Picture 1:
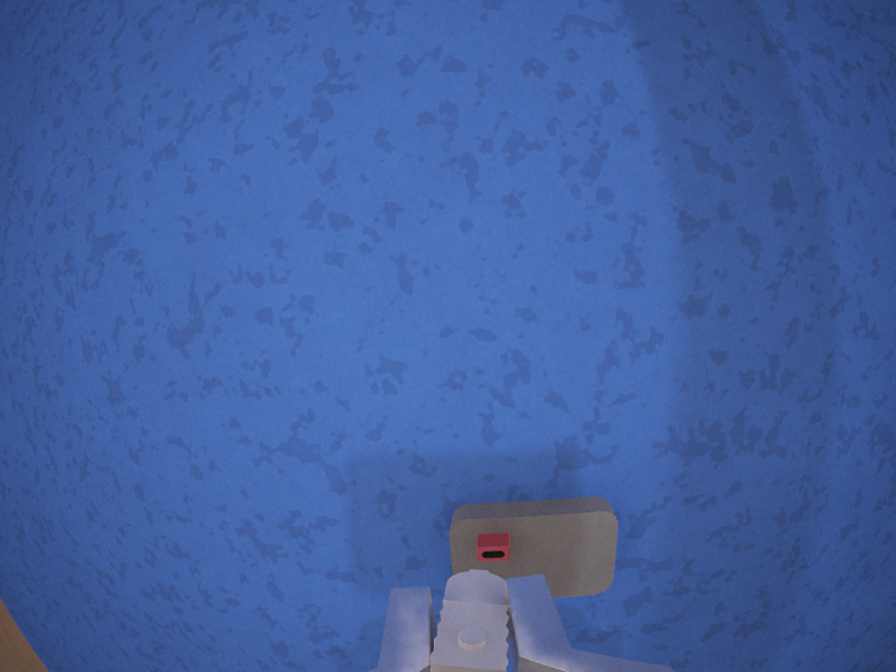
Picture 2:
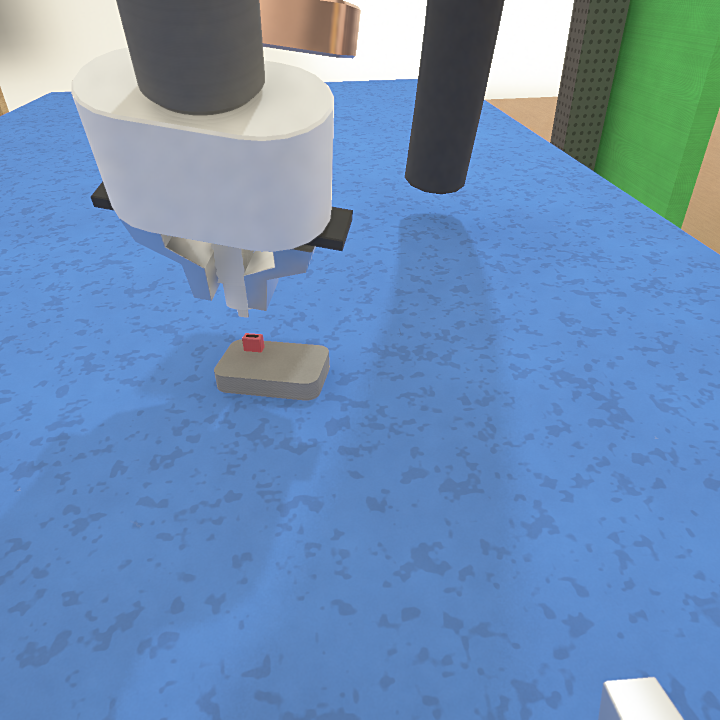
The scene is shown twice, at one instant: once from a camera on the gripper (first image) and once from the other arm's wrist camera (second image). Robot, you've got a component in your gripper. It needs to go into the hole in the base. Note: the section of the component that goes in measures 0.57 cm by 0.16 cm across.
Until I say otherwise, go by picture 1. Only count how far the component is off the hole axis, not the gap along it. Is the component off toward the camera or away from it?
toward
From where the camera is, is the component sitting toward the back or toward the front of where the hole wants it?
front
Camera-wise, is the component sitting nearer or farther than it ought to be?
nearer
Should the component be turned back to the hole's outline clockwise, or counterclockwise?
counterclockwise
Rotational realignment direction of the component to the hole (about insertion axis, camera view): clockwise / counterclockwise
counterclockwise
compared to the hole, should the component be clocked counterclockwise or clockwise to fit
counterclockwise
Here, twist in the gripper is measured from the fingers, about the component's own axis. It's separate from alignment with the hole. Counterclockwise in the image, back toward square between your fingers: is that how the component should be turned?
Yes
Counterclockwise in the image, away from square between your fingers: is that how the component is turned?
No
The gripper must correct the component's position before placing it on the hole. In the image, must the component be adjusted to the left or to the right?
To the right
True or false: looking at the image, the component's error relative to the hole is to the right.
False
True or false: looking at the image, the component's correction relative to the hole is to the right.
True
